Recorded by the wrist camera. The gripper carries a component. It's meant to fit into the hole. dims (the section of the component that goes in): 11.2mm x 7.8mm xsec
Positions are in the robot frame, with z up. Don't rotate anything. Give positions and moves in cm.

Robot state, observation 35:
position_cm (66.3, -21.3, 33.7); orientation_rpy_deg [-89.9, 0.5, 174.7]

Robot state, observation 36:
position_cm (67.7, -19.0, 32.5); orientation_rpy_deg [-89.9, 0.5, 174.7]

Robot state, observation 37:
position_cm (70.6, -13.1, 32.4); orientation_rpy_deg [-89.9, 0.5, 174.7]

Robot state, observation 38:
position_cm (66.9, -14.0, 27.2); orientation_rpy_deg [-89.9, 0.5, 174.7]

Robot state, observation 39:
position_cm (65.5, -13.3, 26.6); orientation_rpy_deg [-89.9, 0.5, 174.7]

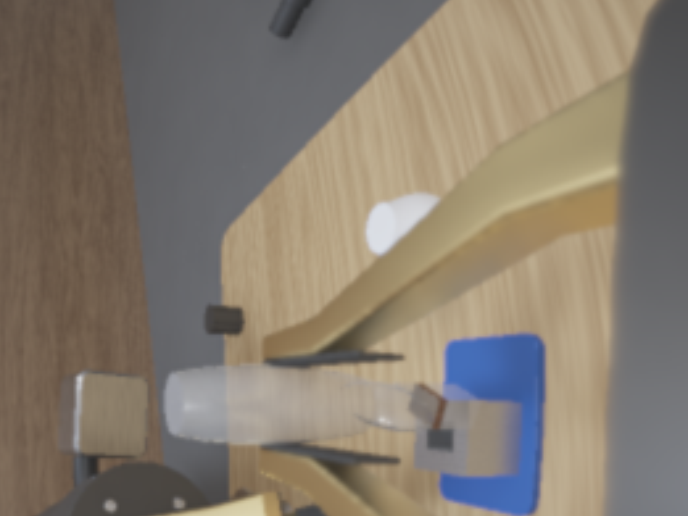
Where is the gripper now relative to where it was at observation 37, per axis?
(-5.1, -0.2, -5.8)
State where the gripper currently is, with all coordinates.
(65.5, -13.3, 26.6)
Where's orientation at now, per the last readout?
[-89.9, 0.5, 174.7]
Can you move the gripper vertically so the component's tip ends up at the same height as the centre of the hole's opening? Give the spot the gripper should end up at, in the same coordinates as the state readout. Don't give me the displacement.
(65.5, -13.3, 26.5)
